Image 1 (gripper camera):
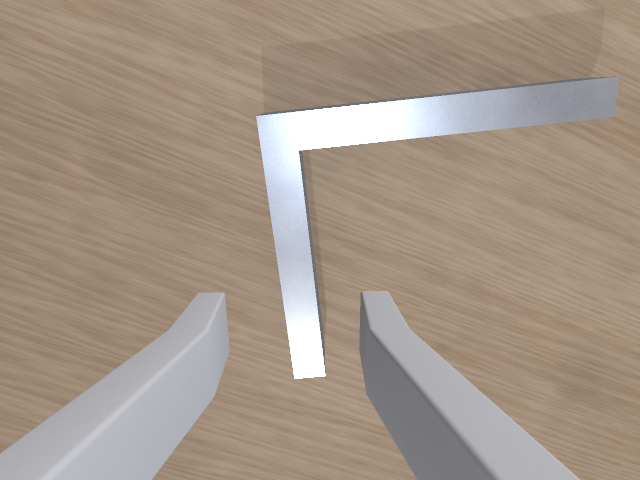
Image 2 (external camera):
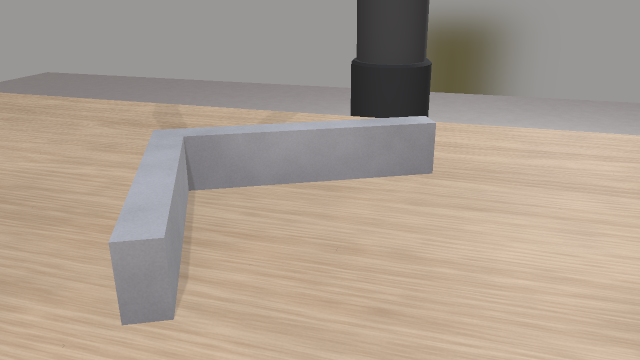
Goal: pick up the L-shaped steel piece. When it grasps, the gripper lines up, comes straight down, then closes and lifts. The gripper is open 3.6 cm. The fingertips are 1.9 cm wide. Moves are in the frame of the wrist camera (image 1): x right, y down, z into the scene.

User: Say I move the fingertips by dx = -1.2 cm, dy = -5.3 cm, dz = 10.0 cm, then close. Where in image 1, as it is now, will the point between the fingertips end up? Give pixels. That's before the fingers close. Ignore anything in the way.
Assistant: (281, 178)

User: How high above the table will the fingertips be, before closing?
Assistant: 0.5 cm

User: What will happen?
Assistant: It's held firmly, and lifts cleanly.

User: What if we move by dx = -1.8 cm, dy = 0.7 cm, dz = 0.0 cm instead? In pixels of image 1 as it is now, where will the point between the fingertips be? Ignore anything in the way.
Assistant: (226, 347)

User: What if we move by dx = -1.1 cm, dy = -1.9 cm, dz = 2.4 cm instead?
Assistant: (263, 251)

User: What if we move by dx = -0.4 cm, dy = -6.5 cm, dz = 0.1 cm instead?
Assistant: (278, 85)

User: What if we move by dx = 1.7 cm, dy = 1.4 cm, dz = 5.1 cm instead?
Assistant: (345, 333)
